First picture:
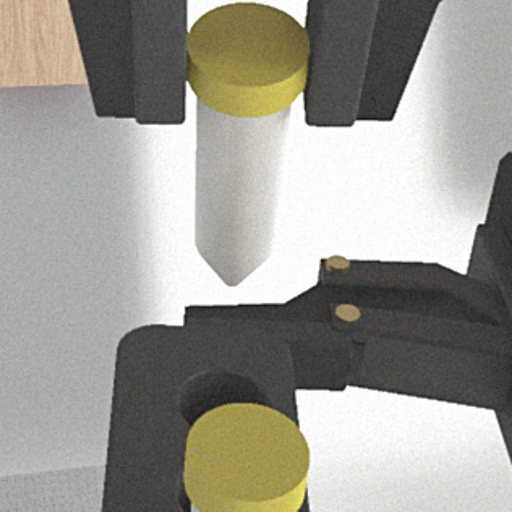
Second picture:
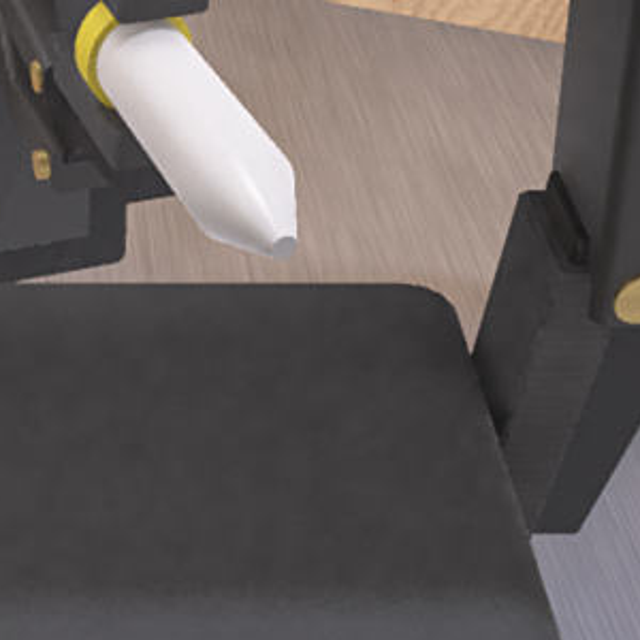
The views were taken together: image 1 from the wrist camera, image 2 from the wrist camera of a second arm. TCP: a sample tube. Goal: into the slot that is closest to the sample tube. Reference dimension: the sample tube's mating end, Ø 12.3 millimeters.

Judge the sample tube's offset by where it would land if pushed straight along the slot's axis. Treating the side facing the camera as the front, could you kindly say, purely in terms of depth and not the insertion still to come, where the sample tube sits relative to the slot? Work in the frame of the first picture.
Behind it
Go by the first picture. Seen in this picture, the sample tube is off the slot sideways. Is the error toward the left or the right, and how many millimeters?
Toward the left, 0.6 mm
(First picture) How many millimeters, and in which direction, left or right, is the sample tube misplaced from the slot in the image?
0.6 mm, left
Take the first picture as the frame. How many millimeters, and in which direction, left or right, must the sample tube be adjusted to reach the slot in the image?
0.6 mm, right
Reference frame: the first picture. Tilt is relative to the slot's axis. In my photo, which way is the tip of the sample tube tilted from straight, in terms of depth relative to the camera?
Away from the camera
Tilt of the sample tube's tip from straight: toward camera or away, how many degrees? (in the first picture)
Away, 17°
